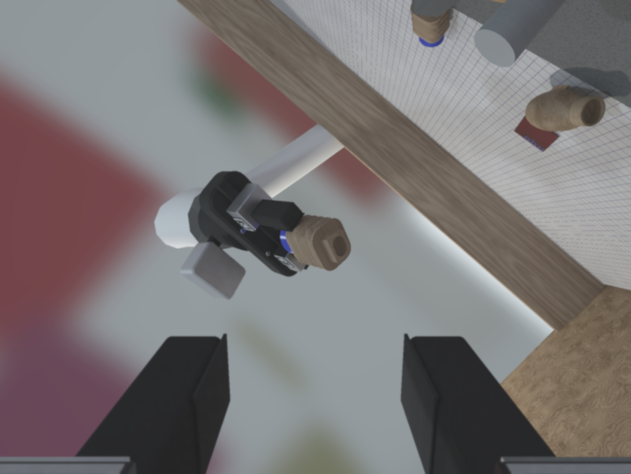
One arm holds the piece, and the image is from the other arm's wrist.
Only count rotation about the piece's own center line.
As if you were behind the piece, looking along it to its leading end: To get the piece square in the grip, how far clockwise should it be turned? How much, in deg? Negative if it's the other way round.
17
